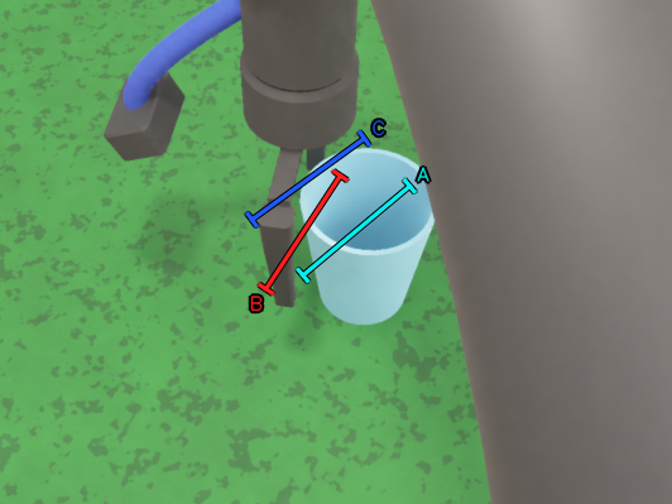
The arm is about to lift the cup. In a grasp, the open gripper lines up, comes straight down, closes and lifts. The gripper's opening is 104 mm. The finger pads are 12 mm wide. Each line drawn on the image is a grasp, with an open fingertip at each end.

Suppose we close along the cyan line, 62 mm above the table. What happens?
It's held firmly, and lifts cleanly.
